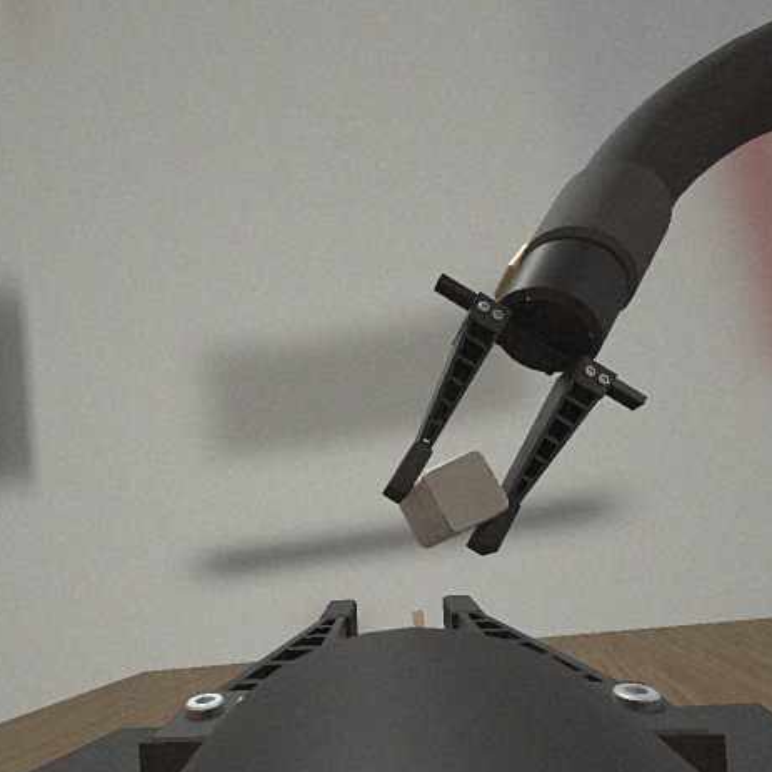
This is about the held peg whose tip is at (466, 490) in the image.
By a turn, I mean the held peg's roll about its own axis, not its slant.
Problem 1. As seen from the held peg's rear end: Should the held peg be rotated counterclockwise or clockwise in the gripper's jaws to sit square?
clockwise
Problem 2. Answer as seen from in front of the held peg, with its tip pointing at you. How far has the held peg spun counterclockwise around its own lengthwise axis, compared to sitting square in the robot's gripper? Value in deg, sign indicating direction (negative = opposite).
-32
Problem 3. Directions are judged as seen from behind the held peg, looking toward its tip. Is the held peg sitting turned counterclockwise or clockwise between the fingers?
counterclockwise
